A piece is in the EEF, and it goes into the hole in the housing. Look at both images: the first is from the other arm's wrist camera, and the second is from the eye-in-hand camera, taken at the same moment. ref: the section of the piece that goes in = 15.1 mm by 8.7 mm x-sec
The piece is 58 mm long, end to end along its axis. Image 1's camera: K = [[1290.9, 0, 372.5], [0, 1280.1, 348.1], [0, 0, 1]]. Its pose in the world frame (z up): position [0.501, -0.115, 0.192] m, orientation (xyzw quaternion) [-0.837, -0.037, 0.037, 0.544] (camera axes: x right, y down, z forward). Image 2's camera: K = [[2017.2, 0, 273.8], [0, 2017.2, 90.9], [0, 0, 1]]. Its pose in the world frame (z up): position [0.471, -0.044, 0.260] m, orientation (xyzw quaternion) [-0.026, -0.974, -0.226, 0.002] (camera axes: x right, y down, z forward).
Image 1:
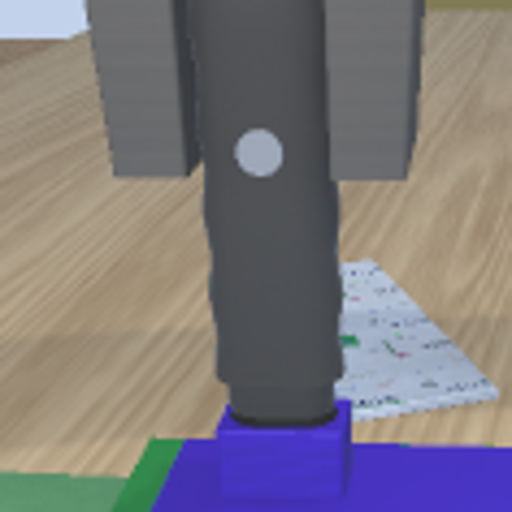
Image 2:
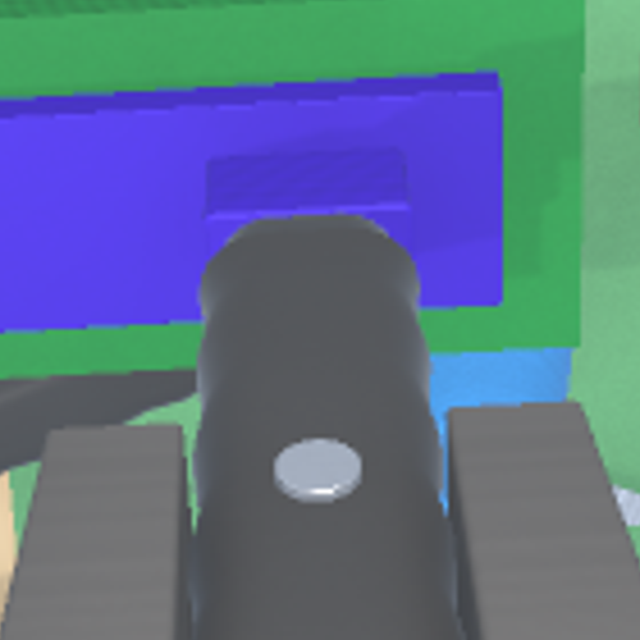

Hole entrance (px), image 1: [284, 413]
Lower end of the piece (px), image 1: [282, 405]
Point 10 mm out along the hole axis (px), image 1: [280, 349]
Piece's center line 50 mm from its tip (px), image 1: [263, 48]
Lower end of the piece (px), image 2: [307, 257]
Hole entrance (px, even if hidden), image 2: [311, 269]
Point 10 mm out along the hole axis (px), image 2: [315, 331]
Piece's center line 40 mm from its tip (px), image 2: [322, 561]
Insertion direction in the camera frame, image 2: [-0.02, -0.44, 0.90]
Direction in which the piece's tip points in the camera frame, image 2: [-0.01, -0.44, 0.90]
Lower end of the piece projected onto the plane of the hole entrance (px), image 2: [306, 242]
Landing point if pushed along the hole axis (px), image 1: [283, 422]
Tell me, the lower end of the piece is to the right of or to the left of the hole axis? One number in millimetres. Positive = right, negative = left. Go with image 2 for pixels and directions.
-0.2
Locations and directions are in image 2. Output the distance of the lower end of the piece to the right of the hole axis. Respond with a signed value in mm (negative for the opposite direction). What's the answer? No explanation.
-0.2
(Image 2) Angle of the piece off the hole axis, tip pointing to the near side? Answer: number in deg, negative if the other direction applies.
0.0
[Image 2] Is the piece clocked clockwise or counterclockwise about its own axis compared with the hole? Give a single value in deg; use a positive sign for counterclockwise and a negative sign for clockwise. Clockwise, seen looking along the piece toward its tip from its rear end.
0.0
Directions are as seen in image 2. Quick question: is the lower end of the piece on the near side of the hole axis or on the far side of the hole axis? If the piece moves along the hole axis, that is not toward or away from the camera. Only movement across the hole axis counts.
Near side
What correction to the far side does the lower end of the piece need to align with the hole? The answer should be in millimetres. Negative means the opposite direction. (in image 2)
2.7
